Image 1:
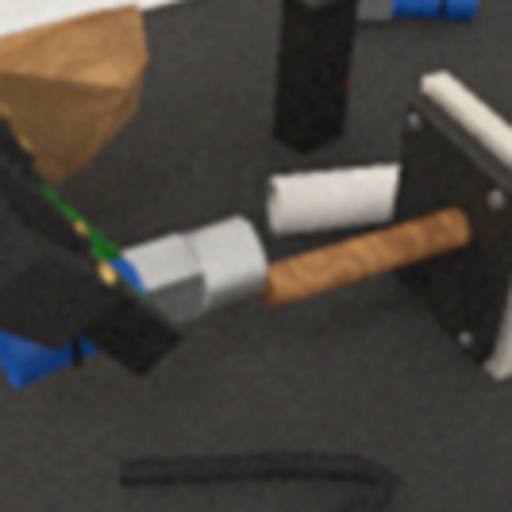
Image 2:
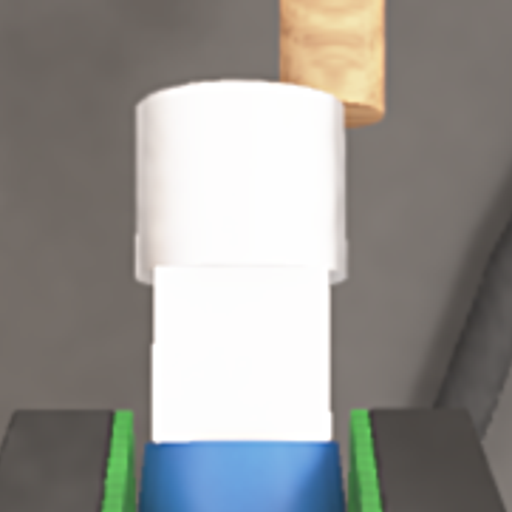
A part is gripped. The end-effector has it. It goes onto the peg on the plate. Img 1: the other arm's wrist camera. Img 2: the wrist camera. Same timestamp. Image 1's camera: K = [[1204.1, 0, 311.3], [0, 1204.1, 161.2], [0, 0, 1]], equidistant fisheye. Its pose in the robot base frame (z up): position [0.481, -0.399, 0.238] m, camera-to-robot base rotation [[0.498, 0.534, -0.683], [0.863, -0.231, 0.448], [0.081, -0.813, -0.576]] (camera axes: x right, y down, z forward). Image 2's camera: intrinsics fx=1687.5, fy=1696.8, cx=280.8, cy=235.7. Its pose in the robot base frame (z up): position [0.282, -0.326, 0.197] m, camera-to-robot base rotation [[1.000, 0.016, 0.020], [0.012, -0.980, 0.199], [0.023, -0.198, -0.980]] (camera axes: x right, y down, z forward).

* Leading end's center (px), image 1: (248, 254)
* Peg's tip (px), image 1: (265, 287)
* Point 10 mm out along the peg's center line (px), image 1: (229, 299)
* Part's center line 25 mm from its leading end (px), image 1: (157, 285)
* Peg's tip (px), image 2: (331, 115)
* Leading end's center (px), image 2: (240, 106)
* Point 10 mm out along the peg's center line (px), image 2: (330, 218)
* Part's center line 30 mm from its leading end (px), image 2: (241, 434)
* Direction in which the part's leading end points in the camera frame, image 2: [-0.01, -0.99, 0.16]
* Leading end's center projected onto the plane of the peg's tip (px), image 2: (240, 100)
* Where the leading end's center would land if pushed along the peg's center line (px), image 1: (250, 253)
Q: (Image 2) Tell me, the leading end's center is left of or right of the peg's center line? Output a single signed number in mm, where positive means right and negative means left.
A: -8.5
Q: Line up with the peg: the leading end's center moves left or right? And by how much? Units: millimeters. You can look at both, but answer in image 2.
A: Right, 8.5 mm
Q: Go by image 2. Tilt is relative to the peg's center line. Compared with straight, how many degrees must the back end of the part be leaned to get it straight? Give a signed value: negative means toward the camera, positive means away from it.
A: -2°
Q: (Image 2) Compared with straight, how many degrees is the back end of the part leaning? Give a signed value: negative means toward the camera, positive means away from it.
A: +2°
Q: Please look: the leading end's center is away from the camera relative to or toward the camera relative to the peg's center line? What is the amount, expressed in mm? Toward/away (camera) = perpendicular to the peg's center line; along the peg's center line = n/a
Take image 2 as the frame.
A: Toward, 4.6 mm
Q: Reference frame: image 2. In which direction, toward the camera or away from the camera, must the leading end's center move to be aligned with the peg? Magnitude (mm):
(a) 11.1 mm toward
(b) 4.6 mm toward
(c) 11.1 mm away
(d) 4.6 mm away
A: d
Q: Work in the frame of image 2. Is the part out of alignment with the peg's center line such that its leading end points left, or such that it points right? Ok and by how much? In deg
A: Left, 1 degree
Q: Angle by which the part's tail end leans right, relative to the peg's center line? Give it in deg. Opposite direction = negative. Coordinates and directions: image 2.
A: 1
